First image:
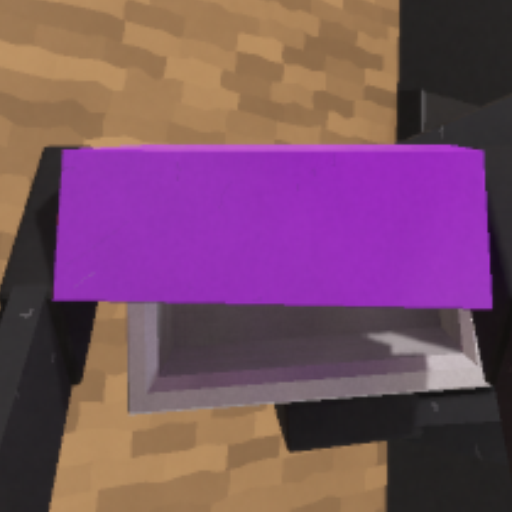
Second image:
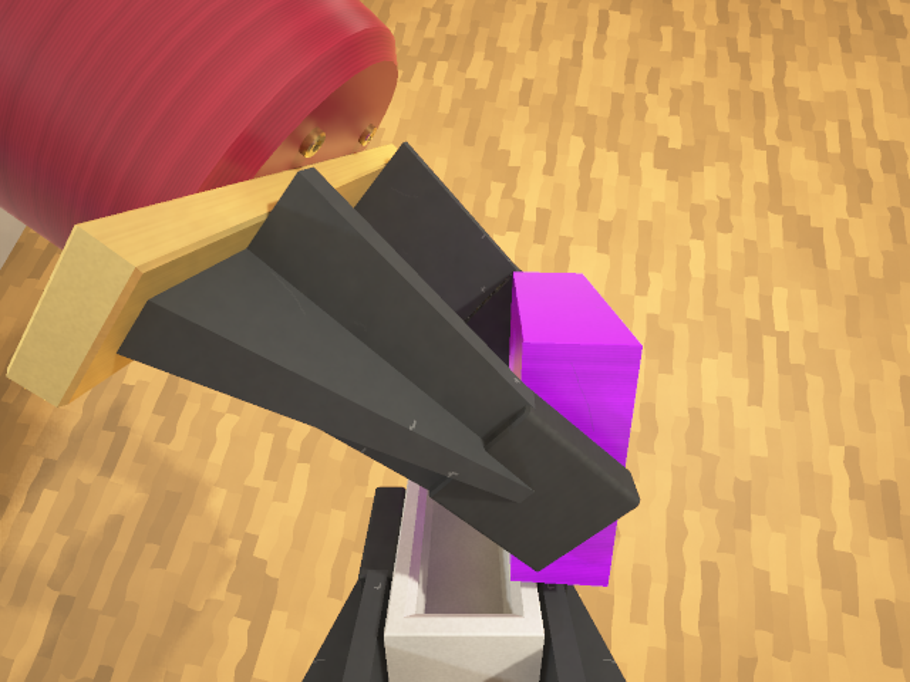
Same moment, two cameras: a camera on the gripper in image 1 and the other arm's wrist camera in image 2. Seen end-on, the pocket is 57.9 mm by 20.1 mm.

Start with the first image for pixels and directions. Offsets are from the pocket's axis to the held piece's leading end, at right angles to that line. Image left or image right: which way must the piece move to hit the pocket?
Image right

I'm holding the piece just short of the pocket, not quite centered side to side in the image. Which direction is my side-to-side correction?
Rightward.

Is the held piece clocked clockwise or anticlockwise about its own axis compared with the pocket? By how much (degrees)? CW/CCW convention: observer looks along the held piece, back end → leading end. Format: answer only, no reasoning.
4 deg clockwise

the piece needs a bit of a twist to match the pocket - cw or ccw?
ccw

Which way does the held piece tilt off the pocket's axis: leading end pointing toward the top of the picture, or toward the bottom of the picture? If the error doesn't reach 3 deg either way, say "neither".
neither

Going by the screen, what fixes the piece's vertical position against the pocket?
Bring it lower

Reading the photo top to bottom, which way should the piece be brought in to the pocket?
Toward the bottom
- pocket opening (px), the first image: [307, 309]
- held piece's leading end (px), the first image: [299, 195]
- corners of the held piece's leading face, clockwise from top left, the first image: [157, 144], [447, 144], [452, 251], [153, 247]
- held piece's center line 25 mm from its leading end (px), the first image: [286, 207]
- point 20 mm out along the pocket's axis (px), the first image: [311, 335]
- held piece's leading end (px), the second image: [545, 492]
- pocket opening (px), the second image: [464, 501]
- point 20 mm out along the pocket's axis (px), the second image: [464, 439]
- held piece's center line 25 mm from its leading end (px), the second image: [552, 405]
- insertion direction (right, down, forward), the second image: [0.00, 0.90, 0.43]
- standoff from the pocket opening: 0.003 m
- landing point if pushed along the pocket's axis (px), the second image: [544, 501]
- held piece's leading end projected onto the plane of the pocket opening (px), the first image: [299, 194]
